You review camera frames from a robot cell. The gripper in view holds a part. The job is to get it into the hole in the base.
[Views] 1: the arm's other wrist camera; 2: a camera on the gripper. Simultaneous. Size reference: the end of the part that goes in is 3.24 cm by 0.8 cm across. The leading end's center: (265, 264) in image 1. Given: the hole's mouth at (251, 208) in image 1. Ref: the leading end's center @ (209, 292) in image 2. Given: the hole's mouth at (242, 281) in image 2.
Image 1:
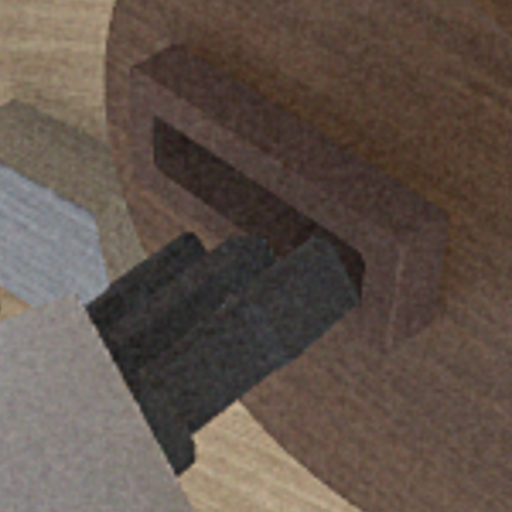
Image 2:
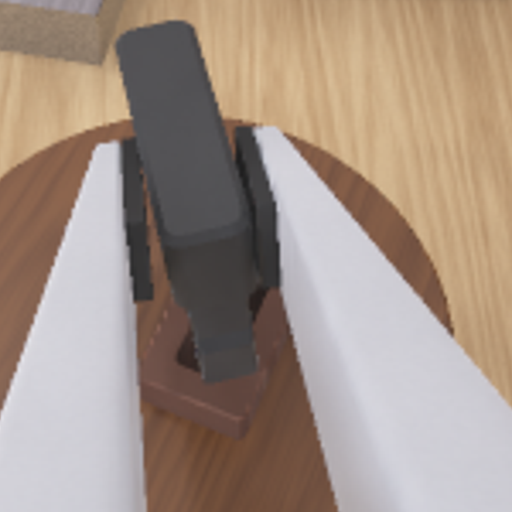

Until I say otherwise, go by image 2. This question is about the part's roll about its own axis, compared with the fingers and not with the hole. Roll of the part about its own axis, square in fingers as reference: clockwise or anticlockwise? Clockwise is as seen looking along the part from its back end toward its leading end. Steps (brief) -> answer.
Across its leading end, its midline runs from (183, 298) to (235, 286)
Square in the fingers, that would run from (182, 296) to (236, 288)
So it's rolled about 6° anticlockwise
=> Anticlockwise
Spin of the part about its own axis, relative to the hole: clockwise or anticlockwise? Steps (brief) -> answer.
Across its leading end, its midline runs from (183, 298) to (235, 286)
Matched to the hole, that would run from (185, 284) to (234, 300)
So it's rolled about 35° anticlockwise
=> Anticlockwise
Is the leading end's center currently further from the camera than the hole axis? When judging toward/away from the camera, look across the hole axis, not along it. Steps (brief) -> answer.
Image 2: leading end at (209, 292), hole at (242, 281)
Image 1: leading end at (265, 264), hole at (251, 208)
Let g be the gap along the axis, d the offset away from image 2's camera, and s the offset to the right in image 2
s ≈ -4.8 mm
In image 2 it looks -1.9 mm out along the axis: 0.5 g + 0.86 d + 0.02 s = -1.9
In image 1 it looks 2.1 mm out along the axis: 0.85 g + 0.45 d - 0.27 s = 2.1
Solving: g = 3.0 mm, d = -3.8 mm
=> No
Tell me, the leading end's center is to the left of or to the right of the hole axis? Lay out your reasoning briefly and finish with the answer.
Leading end at (209, 292), hole at (242, 281)
Gap along the axis ≈ 2.9 mm
Pushed straight in, it lands at (209, 302)
Its miss has a component of 32.0 px to the left
Scale that way ≈ 6.67 px/mm
Offset = 32.0 / 6.67 = 4.8 mm
=> Left
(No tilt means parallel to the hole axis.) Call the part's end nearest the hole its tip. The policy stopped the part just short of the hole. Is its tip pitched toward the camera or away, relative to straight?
Its tip is pitched toward the camera.
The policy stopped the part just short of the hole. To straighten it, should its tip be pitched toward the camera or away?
Its tip should be pitched away from the camera.
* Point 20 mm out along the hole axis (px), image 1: (114, 295)
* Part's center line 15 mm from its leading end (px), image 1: (163, 342)
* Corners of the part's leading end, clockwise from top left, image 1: (182, 231), (328, 237), (362, 303), (213, 287)
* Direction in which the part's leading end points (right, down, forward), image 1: [0.78, -0.56, 0.28]
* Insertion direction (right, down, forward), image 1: [0.79, -0.49, 0.37]
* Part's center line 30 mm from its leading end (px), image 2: (185, 167)
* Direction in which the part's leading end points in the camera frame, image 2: [0.15, 0.66, 0.73]
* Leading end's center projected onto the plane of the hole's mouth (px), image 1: (284, 252)
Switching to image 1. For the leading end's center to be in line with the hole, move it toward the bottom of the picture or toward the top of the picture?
Up
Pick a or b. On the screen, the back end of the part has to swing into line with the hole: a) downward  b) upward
b
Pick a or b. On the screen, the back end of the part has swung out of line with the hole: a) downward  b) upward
a
